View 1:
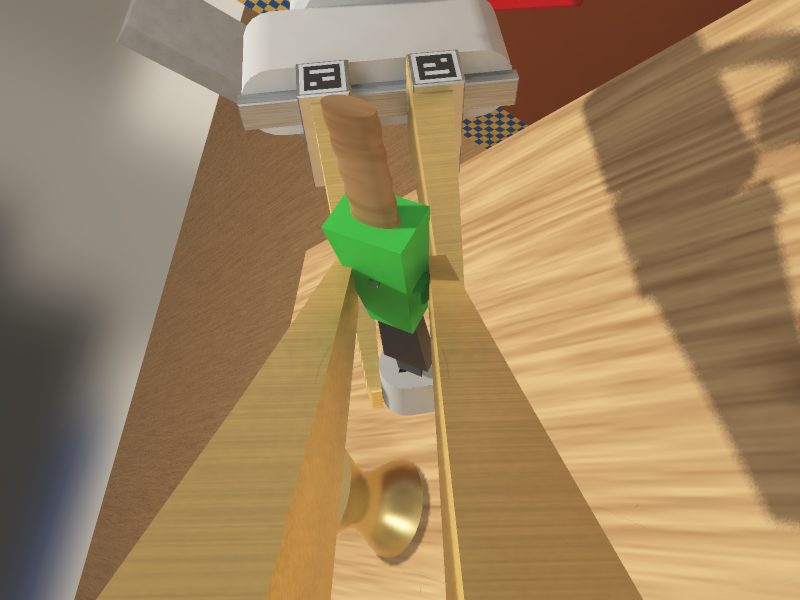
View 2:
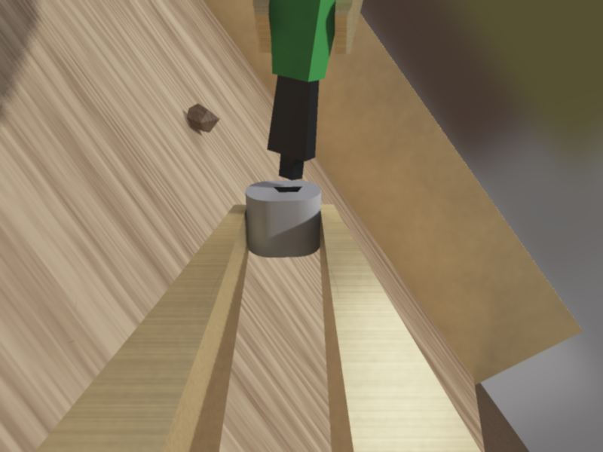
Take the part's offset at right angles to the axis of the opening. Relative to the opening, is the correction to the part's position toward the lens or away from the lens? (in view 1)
Away from the lens
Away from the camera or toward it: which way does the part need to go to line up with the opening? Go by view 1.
away
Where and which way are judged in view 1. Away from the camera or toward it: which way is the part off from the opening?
toward
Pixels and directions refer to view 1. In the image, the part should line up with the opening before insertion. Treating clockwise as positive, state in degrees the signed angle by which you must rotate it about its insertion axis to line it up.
-37°
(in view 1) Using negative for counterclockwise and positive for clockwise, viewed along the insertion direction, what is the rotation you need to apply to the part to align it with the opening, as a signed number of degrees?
-37°
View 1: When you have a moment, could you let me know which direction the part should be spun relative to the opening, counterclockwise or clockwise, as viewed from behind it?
Counterclockwise
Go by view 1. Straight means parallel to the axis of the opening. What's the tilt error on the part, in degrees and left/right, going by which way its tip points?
6° right
